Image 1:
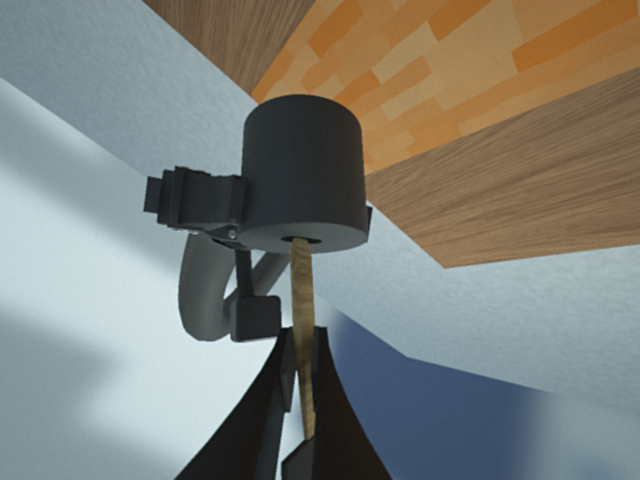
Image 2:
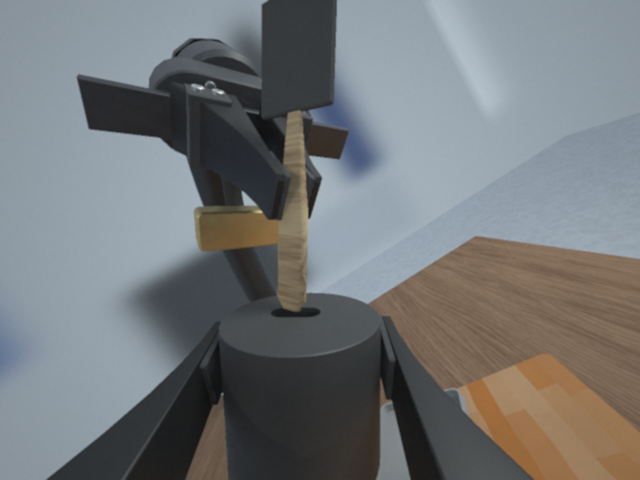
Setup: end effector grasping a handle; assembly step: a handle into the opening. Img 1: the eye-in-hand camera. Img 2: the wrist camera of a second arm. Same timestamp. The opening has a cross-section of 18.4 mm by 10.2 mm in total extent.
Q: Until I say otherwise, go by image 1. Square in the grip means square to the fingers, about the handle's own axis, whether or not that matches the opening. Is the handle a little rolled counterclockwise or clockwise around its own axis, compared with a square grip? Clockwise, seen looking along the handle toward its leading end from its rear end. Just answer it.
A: Counterclockwise
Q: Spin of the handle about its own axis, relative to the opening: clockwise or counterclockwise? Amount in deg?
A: Clockwise, 29 deg
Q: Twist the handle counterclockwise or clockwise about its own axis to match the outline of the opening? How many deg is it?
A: Counterclockwise, 29 deg
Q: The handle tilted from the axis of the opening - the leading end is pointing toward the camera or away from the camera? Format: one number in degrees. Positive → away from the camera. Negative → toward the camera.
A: -2
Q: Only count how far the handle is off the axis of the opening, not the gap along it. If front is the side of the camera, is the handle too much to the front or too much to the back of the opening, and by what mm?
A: Too much to the front, 3.1 mm.
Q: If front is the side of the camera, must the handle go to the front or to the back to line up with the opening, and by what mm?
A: To the back, 3.1 mm.
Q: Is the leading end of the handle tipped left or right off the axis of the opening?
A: Left
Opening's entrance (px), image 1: (302, 240)
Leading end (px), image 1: (300, 239)
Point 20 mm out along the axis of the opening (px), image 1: (302, 289)
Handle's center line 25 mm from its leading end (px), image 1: (303, 302)
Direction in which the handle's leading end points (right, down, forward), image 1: [-0.06, -0.98, 0.20]
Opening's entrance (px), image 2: (295, 312)
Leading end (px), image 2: (291, 308)
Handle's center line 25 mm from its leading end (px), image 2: (292, 243)
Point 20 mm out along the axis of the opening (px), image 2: (294, 258)
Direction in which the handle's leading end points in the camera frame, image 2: [-0.03, 0.99, 0.11]
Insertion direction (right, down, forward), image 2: [0.02, 0.99, 0.10]
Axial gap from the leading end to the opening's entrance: 0.3 mm
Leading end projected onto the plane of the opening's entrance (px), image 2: (291, 309)
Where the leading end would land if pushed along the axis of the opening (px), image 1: (300, 238)
